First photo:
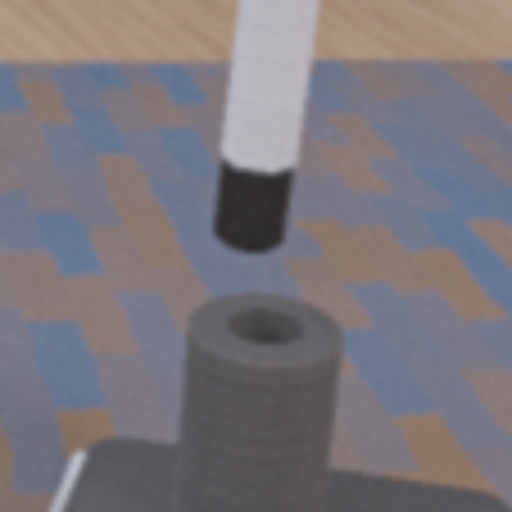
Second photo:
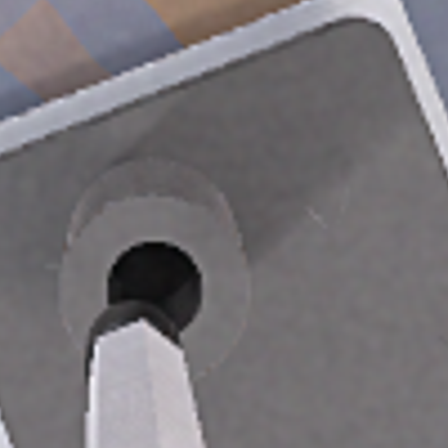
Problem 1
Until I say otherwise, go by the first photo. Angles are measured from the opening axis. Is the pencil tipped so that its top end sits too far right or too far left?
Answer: right
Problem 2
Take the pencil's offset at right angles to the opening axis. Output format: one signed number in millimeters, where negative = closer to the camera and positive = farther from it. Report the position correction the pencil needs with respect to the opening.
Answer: 2.0
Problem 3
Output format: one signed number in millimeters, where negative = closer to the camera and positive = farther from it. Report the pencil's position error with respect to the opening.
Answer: -2.0
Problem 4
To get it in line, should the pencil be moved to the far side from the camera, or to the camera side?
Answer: To the far side from the camera, 2.0 mm.
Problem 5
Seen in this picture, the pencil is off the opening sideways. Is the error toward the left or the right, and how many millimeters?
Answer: Toward the left, 3.6 mm
